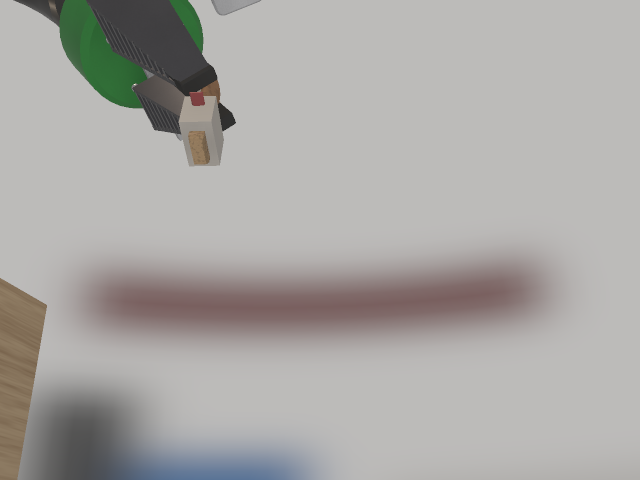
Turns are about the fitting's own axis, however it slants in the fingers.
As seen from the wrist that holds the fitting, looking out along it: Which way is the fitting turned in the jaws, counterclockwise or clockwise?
counterclockwise

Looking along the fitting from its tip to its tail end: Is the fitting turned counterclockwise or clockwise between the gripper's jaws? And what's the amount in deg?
11° clockwise

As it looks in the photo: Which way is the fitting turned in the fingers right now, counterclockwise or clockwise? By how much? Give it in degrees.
11° clockwise

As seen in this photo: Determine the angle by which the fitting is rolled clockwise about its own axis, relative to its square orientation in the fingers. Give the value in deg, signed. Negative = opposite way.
11
